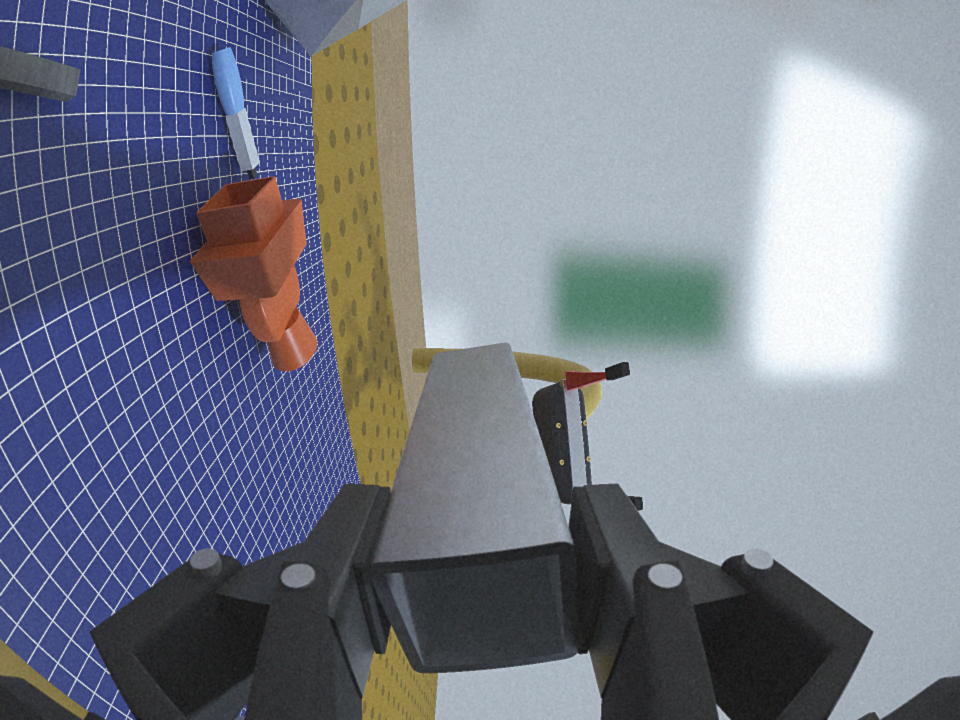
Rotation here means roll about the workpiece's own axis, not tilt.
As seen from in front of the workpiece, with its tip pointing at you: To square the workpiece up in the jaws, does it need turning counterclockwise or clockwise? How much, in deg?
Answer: 9 degrees counterclockwise

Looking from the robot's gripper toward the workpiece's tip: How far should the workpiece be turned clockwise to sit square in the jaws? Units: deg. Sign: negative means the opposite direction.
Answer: 9

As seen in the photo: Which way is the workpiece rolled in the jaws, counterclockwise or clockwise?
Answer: counterclockwise
